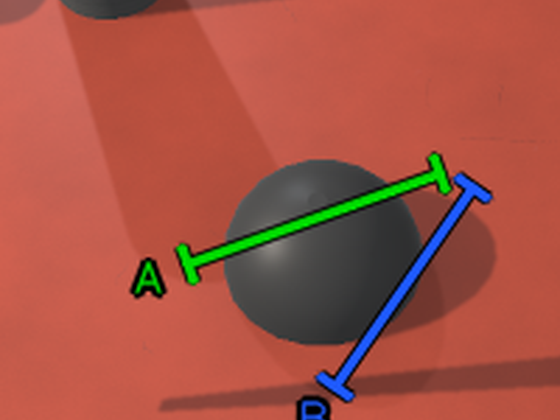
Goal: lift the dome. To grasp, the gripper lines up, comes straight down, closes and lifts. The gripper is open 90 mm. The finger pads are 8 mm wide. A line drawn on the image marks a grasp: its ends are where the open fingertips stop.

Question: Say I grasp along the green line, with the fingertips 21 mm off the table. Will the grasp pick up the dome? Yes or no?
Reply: No
